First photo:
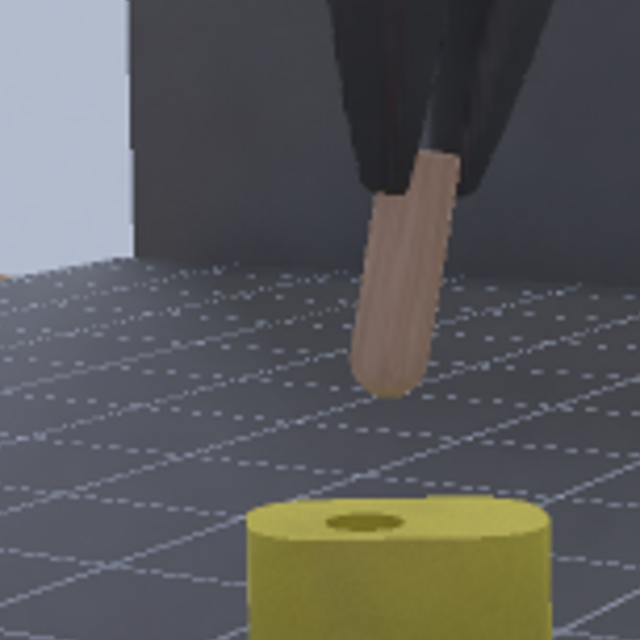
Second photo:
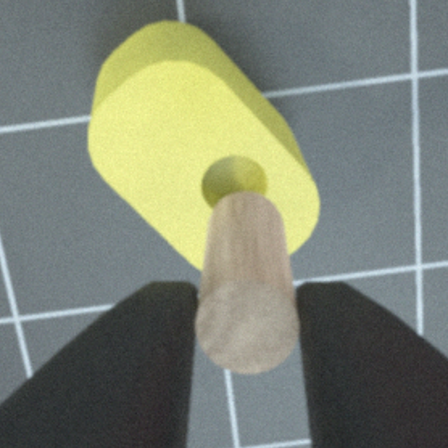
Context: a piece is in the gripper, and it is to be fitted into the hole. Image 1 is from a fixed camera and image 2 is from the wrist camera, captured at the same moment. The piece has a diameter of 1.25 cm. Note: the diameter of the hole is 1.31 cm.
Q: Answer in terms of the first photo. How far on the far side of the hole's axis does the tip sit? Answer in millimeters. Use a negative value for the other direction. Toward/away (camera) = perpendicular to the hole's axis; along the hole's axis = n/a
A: -2

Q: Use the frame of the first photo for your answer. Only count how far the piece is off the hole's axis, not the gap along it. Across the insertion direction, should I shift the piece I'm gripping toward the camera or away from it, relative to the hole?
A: I should shift it away from the camera.

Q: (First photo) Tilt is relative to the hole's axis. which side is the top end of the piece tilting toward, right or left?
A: right

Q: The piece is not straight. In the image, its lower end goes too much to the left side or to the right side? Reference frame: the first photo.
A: left
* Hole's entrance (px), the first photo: (364, 522)
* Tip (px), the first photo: (382, 395)
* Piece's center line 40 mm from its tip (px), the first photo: (421, 152)
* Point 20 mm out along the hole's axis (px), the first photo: (361, 400)
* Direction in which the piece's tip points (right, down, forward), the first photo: [-0.15, 0.99, 0.05]
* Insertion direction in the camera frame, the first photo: [0.03, 1.00, 0.03]
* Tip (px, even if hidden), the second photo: (245, 217)
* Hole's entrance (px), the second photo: (234, 185)
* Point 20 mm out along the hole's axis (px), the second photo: (245, 235)
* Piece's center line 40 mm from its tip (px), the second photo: (247, 326)
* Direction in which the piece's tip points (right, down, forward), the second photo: [0.07, -0.23, 0.97]
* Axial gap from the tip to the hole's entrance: 21 mm
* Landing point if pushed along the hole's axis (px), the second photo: (233, 166)
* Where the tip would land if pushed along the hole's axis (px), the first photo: (386, 525)

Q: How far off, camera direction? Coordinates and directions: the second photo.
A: 4 mm too close to the camera.

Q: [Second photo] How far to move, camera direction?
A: 4 mm away from the camera.
